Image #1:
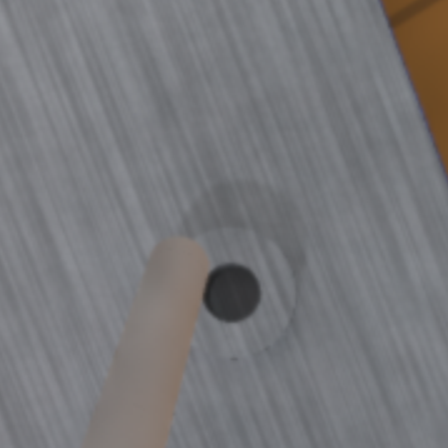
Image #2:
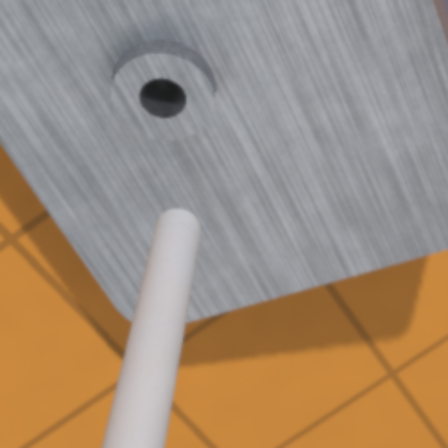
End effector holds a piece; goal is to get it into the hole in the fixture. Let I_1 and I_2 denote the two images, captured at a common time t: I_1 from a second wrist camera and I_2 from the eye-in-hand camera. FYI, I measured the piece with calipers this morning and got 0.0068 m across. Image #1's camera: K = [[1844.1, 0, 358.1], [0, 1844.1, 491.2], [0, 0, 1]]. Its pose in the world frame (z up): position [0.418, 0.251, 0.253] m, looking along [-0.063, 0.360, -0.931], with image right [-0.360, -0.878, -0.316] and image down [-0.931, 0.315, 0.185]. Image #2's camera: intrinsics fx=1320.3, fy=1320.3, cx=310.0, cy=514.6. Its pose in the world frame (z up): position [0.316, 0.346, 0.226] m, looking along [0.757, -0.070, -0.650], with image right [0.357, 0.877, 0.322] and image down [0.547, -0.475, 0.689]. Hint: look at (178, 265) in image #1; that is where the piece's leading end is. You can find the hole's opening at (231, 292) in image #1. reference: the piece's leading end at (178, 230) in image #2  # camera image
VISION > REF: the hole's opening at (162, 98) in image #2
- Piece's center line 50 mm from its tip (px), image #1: (130, 425)
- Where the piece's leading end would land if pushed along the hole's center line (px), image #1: (200, 278)
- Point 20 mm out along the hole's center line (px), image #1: (219, 285)
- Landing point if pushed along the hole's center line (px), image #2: (188, 108)
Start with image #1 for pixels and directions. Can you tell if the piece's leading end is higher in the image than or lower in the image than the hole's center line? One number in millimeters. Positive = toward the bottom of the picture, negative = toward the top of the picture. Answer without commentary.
-2
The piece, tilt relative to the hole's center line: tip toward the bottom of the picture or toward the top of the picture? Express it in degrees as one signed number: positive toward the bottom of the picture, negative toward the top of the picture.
-19
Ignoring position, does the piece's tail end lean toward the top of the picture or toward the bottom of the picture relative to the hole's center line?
Down
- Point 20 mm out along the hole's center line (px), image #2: (154, 180)
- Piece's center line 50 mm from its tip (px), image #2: (144, 394)
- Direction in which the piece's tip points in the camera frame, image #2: [0.00, -0.57, 0.82]
